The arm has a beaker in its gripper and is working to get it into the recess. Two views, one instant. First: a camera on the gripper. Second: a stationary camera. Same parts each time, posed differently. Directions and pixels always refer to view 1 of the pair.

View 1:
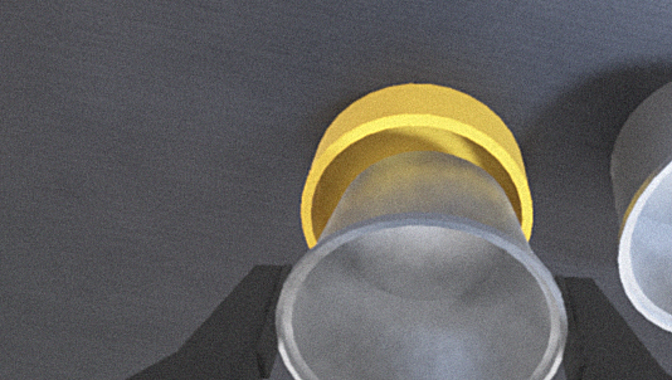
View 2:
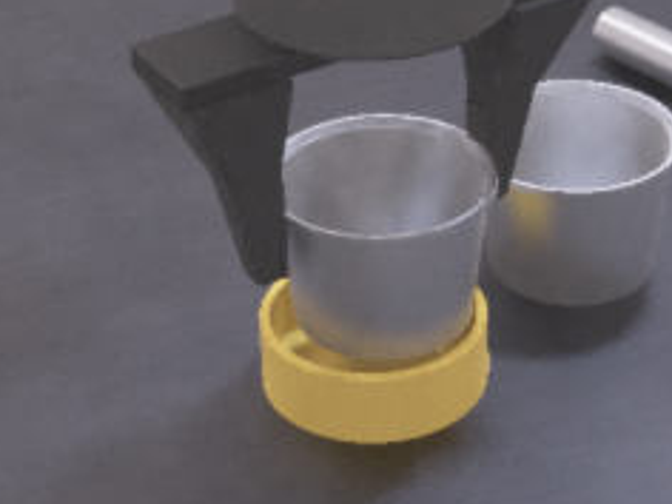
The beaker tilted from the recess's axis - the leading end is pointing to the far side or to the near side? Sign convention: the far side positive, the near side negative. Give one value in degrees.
0

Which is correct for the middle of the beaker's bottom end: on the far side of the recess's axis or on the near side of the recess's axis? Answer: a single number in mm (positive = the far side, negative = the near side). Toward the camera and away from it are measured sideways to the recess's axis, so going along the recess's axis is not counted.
1

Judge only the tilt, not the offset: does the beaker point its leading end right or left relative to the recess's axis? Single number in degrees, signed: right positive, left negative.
0

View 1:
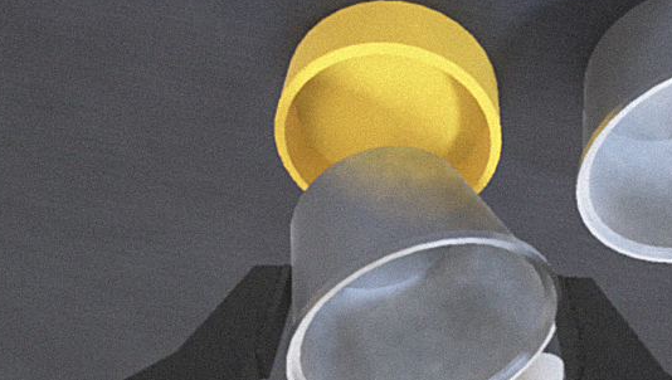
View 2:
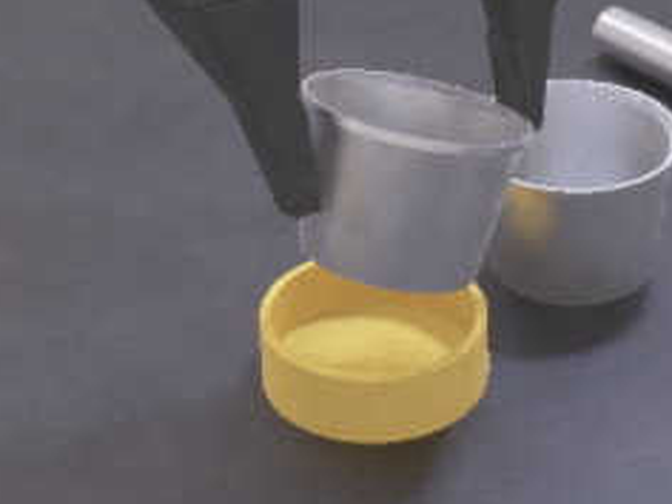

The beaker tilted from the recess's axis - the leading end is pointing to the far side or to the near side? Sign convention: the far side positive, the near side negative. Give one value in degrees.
7

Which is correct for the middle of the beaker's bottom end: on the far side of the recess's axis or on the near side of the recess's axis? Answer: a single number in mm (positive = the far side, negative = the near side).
7

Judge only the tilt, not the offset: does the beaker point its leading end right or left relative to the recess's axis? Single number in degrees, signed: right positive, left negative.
-18
